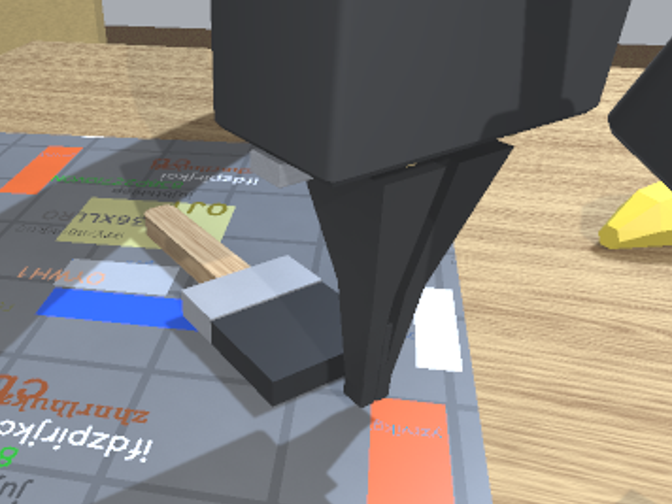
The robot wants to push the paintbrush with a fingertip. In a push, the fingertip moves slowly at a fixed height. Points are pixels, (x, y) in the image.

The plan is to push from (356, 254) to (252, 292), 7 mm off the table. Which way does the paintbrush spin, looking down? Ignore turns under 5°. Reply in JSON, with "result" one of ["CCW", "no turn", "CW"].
{"result": "no turn"}
